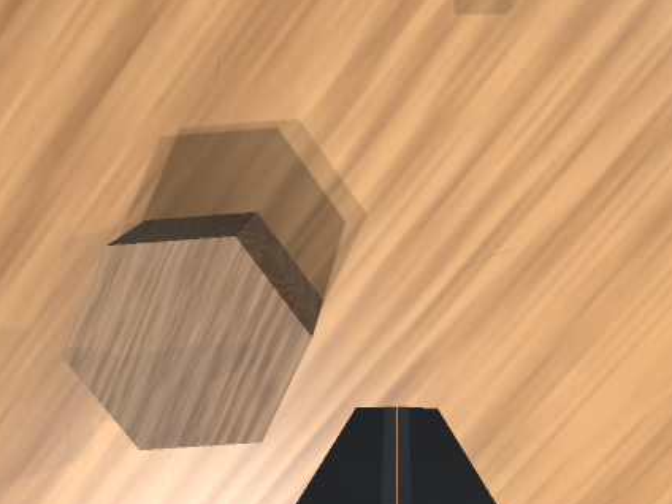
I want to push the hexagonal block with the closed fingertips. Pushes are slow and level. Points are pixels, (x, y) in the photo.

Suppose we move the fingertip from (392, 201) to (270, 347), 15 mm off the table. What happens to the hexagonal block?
It slides, and turns clockwise by about 25° (seen from above).
